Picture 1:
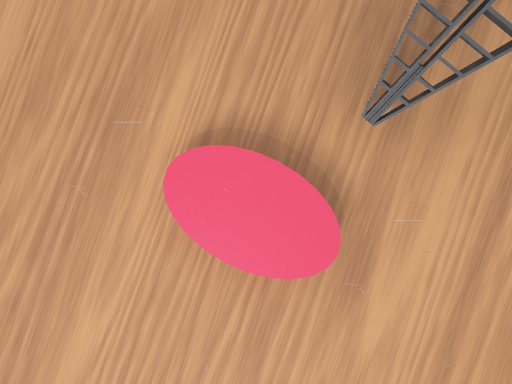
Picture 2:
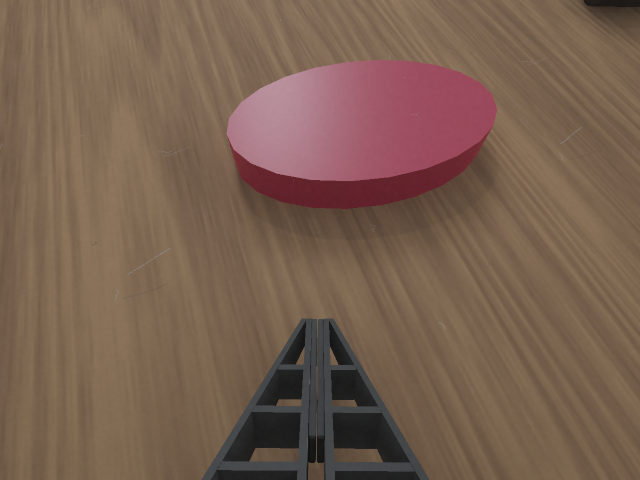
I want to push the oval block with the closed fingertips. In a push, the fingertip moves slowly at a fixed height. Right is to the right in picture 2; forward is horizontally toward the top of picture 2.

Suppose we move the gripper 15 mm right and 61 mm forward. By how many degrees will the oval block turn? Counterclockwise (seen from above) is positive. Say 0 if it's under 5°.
0

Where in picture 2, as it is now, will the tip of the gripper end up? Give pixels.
(358, 162)

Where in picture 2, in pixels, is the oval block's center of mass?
(362, 130)
